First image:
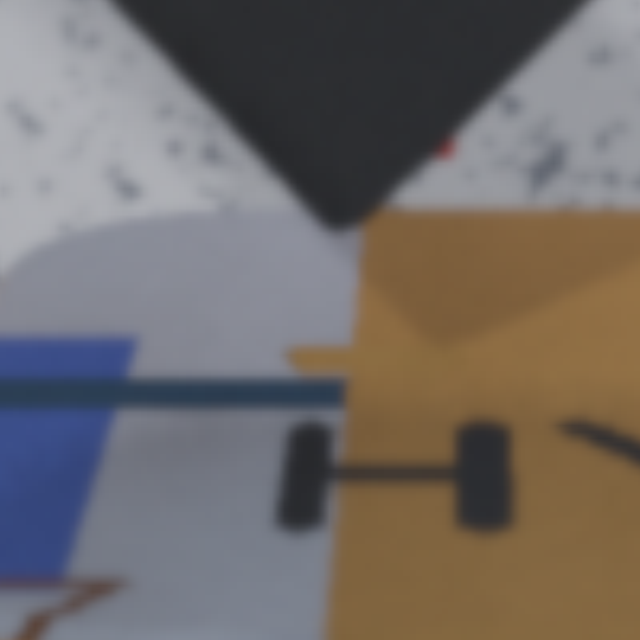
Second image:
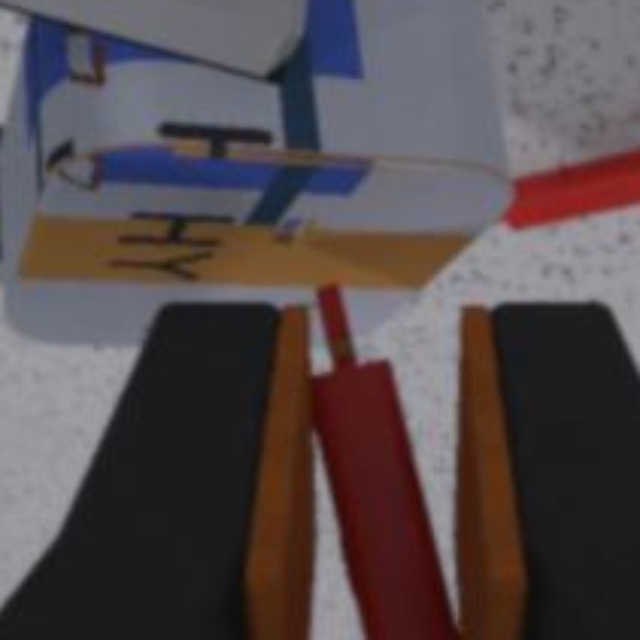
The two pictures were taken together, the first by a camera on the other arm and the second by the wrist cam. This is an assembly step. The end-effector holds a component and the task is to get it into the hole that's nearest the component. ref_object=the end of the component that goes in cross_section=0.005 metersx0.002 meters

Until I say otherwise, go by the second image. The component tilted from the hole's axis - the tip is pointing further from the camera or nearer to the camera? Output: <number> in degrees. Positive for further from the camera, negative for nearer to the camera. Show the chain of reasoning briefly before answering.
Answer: If it were straight, the component would be seen about 70° from end-on
It's seen about 73° from end-on
Its tail end leans 73 - 70 = 3° further from the camera, so its tip points nearer to the camera
Answer: -3
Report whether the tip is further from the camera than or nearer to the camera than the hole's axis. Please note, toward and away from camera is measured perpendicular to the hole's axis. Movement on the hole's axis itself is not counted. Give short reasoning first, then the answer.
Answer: The second image: tip at (327, 293), hole at (292, 231)
The first image: tip at (381, 159), hole at (377, 360)
Let g be the gap along the axis, d the offset away from the second image's camera, and s the offset to the right in the second image
s ≈ 2.3 mm
In the second image it looks 5.3 mm out along the axis: 0.92 g + 0.39 d = 5.3
In the first image it looks 0.1 mm across the axis (right is positive): 0.94 d - 0.34 s = 0.1
Solving: g = 5.4 mm, d = 0.9 mm
Answer: further
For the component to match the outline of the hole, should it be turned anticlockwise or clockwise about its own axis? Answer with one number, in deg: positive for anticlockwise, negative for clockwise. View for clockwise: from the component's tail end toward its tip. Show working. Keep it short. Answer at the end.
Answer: Across its tip, its midline runs from (315, 296) to (339, 290)
Matched to the hole, that would run from (316, 294) to (338, 292)
So it's rolled about 22° anticlockwise
Answer: -22
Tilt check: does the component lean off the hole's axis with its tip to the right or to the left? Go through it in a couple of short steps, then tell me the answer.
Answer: Tip at (327, 293)
20 mm back along its center line: (385, 531)
If it were straight, that would be at (354, 535)
The difference has a component of 31.2 px to the right
At about 12.79 px/mm, that's 31.2 / 12.79 = 2.4 mm
Its tail end leans asin(2.4 / 20) = 7° that way, so its tip points to the left
Answer: left
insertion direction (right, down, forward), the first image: [0.00, 1.00, 0.06]
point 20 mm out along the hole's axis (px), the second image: (318, 469)
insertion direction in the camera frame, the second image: [-0.12, -0.96, 0.27]
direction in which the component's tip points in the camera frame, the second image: [-0.24, -0.95, 0.22]
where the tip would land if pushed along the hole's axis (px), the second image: (320, 233)
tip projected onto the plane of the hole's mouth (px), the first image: (381, 335)
